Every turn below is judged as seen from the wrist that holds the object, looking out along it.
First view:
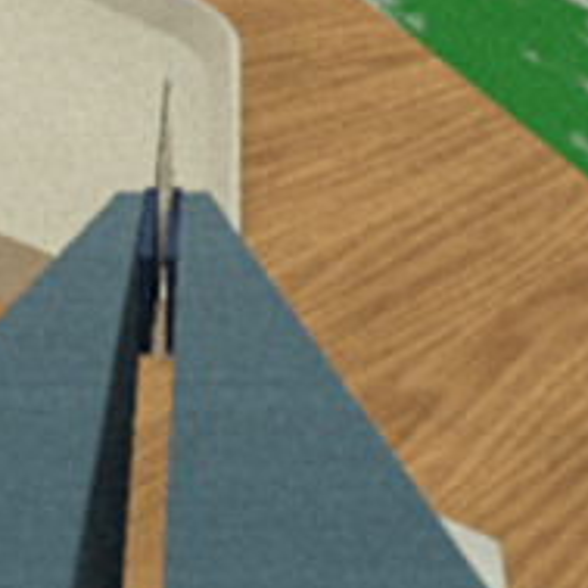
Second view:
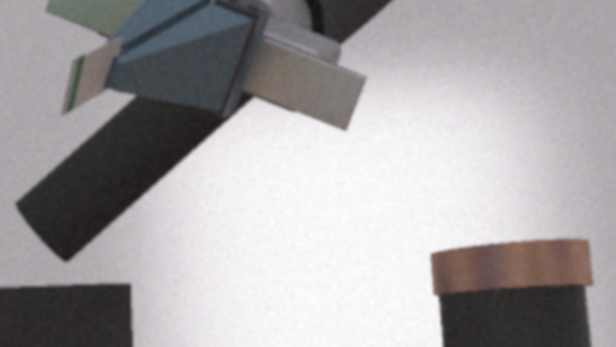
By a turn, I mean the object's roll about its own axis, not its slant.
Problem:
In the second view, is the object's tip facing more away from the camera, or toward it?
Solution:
Toward
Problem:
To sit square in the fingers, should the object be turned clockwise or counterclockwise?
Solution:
Counterclockwise
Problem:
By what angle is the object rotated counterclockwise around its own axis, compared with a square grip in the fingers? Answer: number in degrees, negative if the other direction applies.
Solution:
-6
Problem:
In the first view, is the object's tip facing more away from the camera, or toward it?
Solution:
Away
